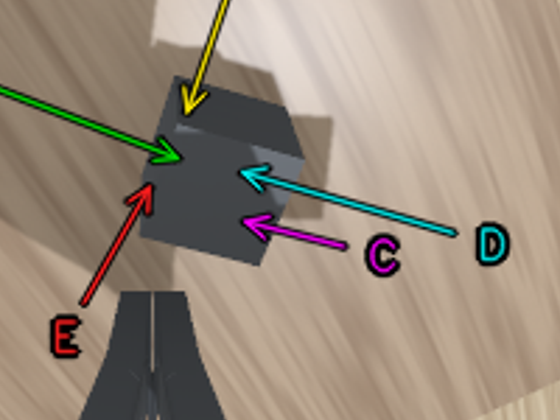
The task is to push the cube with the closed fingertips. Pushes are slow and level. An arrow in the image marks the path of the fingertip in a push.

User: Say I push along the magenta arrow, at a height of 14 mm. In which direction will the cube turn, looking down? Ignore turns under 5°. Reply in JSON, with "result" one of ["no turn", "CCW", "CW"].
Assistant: {"result": "CW"}
